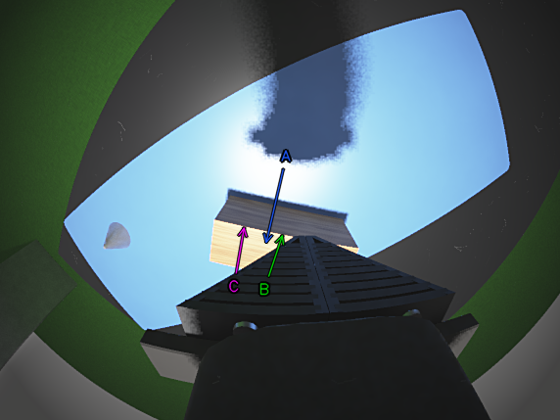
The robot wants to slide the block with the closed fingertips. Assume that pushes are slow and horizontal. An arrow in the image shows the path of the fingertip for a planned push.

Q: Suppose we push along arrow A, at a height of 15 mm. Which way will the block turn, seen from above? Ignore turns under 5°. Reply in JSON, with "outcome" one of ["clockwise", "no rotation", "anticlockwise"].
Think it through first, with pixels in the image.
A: The push goes from (283, 169) to (266, 242).
In the image, it goes mostly down.
The center of mass is at (283, 239). Projected to the push's height, it's at (283, 231).
The push's line passes left of the center of mass.
Pushing down, left of the center of mass, turns it counterclockwise.
Answer: {"outcome": "anticlockwise"}
